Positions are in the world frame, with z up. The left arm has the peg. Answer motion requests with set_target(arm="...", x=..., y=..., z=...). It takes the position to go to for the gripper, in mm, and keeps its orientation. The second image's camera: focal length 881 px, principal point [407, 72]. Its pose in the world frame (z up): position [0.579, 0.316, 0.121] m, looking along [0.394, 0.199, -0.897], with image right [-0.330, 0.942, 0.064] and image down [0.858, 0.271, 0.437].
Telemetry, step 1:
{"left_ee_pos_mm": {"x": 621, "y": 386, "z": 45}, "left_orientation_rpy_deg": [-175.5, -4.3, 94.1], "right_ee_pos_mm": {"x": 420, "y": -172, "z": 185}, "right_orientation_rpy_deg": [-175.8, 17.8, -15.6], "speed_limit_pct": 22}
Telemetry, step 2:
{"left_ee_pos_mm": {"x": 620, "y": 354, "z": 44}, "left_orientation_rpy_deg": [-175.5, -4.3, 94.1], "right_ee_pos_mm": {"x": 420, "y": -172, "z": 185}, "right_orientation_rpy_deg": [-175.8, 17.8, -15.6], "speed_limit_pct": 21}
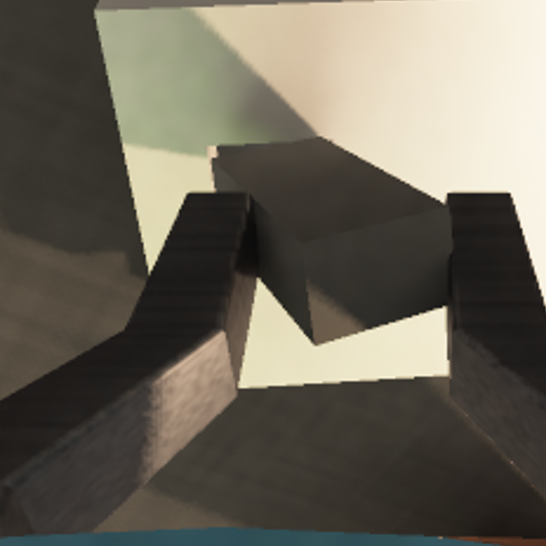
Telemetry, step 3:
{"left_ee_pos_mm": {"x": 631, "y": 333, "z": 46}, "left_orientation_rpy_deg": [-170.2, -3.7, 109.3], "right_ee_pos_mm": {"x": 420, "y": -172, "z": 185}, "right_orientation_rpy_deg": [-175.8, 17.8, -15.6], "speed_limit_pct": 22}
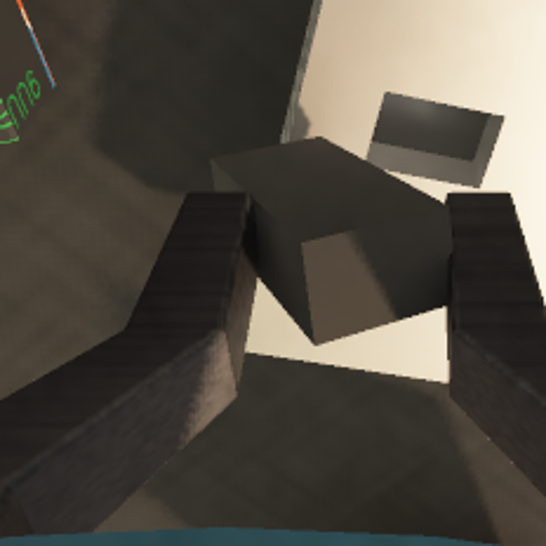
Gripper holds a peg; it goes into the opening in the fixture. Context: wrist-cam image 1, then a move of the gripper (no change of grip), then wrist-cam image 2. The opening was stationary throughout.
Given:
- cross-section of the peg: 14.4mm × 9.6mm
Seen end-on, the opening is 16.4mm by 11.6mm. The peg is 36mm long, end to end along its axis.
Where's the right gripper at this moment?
{"x": 420, "y": -172, "z": 185}
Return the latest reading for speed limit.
22%
